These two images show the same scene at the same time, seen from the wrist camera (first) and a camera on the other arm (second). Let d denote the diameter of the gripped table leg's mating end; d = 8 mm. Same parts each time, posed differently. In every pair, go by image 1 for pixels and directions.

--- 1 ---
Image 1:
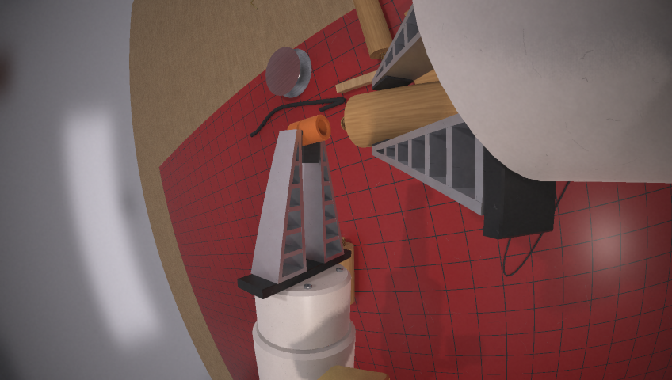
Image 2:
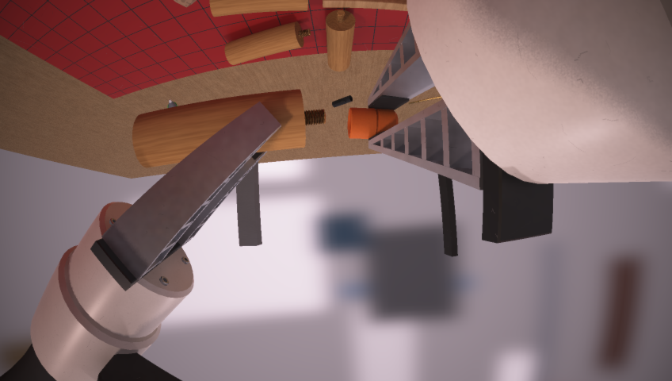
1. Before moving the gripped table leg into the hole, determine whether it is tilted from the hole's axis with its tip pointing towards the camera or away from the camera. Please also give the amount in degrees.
8.7° away
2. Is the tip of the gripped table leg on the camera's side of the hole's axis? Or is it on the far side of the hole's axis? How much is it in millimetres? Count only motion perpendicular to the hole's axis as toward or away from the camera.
2.9 mm to the far side
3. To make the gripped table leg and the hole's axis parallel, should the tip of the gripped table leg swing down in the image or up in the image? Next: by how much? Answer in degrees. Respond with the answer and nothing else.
4.5° down
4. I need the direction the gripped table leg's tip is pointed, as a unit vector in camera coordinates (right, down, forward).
[-0.76, -0.03, 0.64]
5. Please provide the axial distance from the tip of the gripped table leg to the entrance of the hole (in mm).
12.7

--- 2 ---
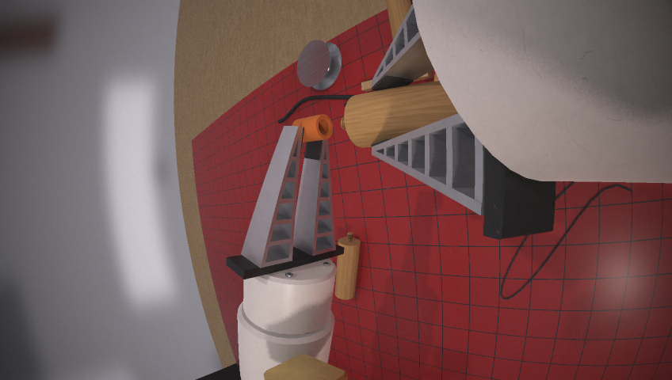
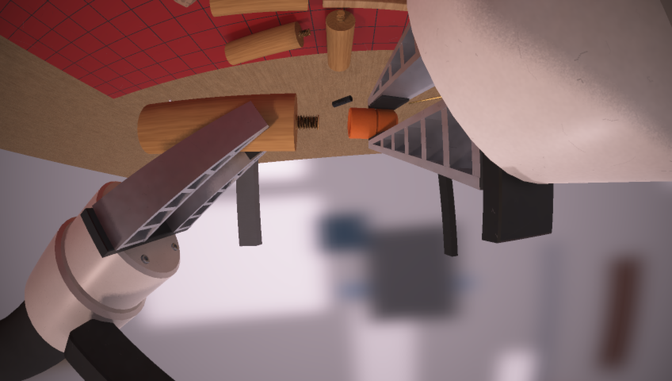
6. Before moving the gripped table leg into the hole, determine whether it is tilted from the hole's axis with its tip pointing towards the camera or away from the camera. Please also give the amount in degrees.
0.0°
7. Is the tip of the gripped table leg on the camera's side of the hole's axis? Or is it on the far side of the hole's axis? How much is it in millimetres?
0.0 mm
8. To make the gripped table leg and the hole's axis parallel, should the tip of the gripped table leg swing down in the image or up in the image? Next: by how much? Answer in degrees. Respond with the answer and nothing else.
0.0°
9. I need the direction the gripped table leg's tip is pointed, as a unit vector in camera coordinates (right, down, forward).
[-0.76, -0.03, 0.64]
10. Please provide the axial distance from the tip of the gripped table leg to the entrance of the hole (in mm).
15.5

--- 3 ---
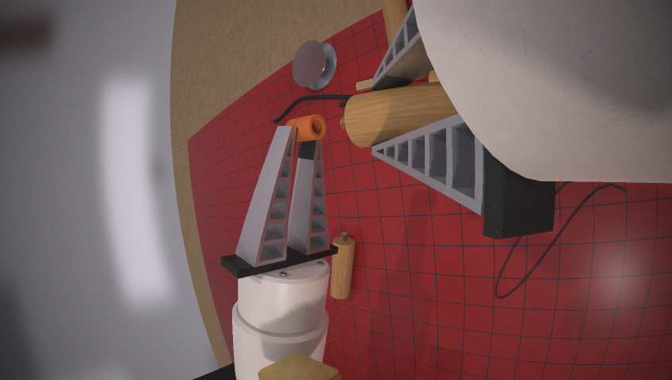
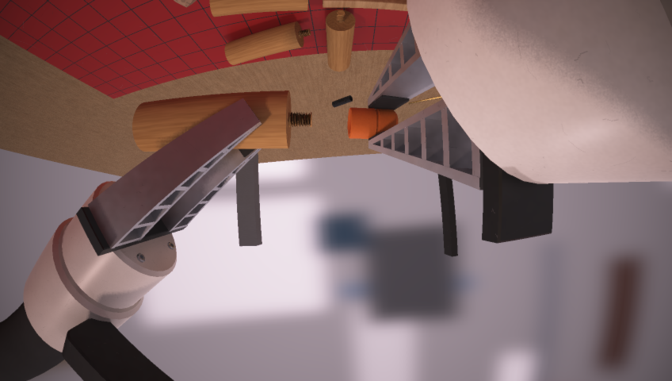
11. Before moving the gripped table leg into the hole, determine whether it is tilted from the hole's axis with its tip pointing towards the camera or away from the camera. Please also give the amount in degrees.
0.0°
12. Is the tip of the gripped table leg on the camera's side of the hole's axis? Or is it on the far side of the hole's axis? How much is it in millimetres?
1.4 mm to the far side
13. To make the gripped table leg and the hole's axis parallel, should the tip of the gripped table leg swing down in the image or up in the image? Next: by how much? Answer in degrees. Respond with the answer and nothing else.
0.1° down
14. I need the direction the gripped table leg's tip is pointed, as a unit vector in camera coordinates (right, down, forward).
[-0.77, -0.03, 0.63]
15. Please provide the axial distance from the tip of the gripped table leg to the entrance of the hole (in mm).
19.1

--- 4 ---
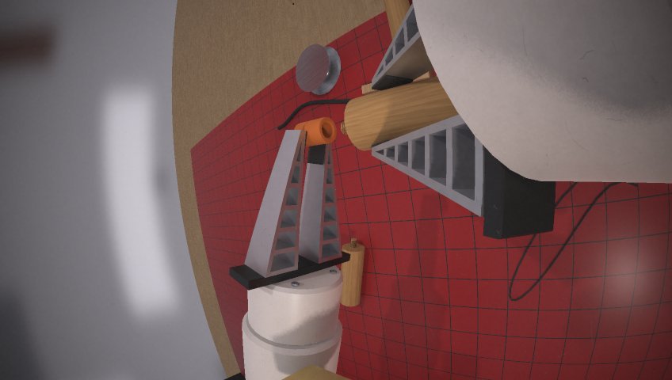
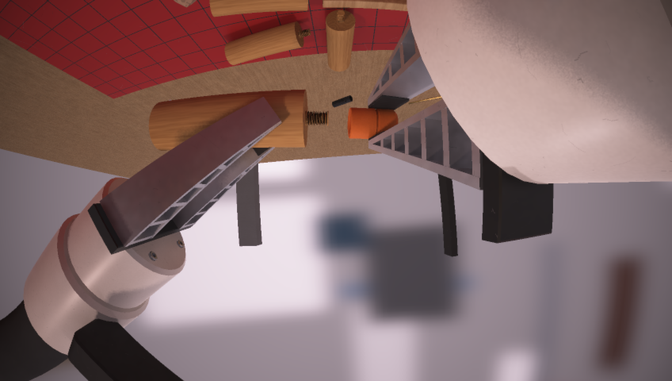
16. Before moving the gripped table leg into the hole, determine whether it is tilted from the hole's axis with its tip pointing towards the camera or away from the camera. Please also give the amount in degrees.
0.9° towards
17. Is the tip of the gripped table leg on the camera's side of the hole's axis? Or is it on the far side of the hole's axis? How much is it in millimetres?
2.0 mm to the far side
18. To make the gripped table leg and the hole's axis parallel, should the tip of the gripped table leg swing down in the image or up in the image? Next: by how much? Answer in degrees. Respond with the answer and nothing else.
2.9° up
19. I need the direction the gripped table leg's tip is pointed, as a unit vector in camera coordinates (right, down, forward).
[-0.76, 0.06, 0.64]
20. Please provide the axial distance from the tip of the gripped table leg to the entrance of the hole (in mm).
10.6

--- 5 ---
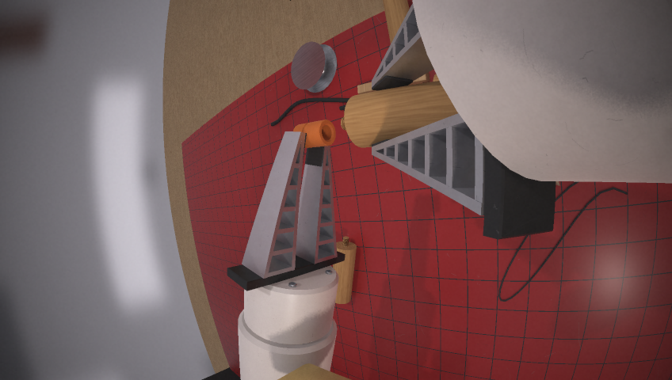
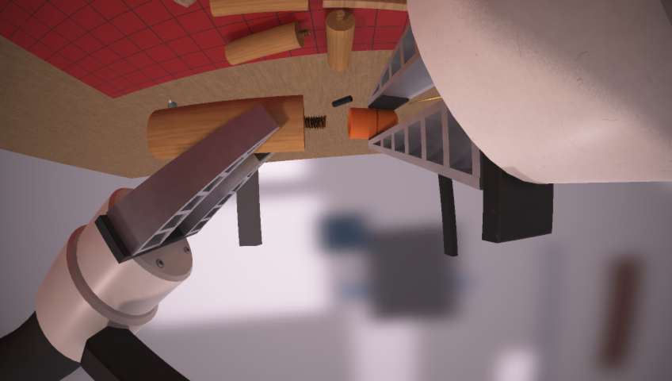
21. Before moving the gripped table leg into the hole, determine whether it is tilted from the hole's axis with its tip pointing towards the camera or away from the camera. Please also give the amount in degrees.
2.4° away
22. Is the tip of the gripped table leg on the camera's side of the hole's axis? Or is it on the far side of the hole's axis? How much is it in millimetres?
2.1 mm to the far side
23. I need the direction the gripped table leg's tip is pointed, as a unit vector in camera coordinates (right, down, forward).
[-0.76, -0.03, 0.64]
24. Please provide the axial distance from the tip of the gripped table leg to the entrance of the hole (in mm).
11.5
